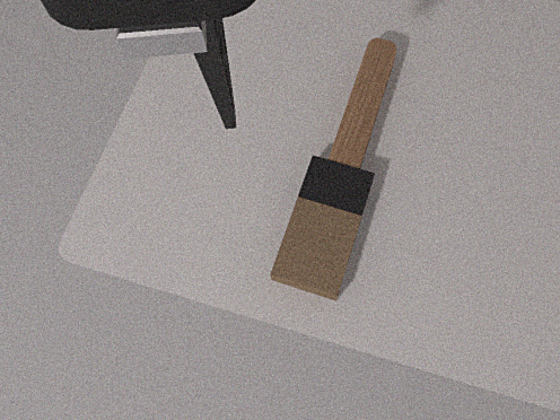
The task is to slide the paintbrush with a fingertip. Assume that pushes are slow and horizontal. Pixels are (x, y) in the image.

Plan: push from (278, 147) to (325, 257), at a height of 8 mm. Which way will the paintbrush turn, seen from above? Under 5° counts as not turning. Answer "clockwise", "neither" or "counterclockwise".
counterclockwise
